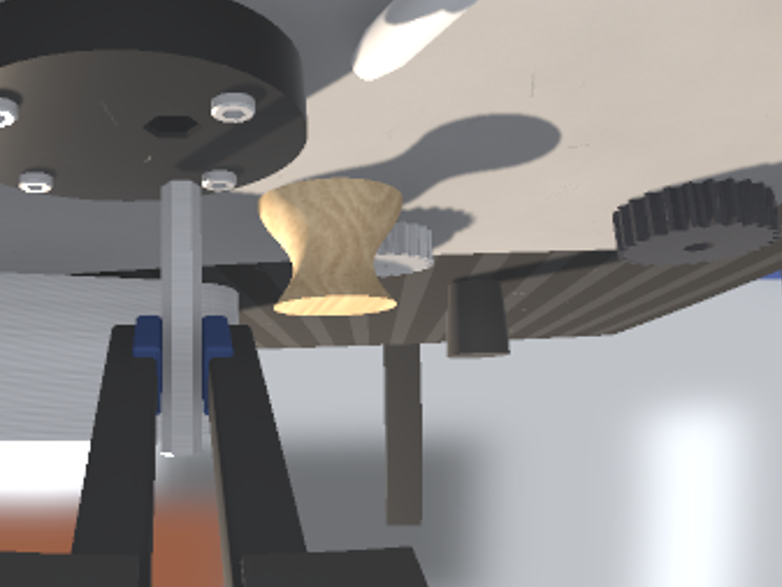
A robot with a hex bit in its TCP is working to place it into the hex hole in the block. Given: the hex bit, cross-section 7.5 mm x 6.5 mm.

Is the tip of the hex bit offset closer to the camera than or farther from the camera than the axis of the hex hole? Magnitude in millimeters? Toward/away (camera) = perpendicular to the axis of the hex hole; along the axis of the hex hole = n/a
21.8 mm farther
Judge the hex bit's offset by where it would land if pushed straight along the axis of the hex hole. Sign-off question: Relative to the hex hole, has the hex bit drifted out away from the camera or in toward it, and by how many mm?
Out away from the camera, 21.8 mm
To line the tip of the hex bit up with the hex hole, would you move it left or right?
left
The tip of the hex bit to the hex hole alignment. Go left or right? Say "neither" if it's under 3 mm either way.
neither
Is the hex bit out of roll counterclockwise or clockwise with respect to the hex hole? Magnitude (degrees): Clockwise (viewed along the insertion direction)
Can't tell exactly from this view: probably between 16 degrees clockwise and 13 degrees counterclockwise. A closer look or another angle would help.
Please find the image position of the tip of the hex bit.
(181,184)
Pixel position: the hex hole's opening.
(172,127)
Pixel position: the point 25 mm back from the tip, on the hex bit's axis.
(181,312)
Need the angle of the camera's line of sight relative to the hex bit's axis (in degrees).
70
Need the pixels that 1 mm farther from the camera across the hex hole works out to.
2.5
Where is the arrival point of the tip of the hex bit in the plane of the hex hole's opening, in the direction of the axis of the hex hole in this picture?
(181,173)
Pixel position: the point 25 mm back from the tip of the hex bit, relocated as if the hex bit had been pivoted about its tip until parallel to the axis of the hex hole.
(181,312)
